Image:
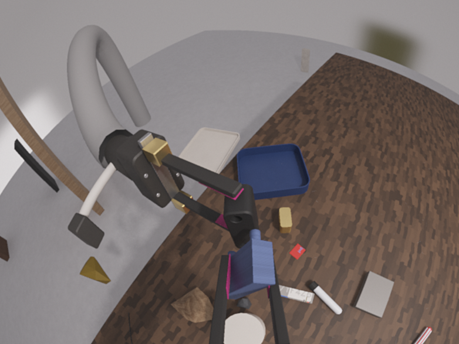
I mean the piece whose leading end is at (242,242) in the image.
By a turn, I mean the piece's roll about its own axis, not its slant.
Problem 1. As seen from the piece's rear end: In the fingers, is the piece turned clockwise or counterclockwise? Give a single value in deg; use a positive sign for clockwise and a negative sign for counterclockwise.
26.2
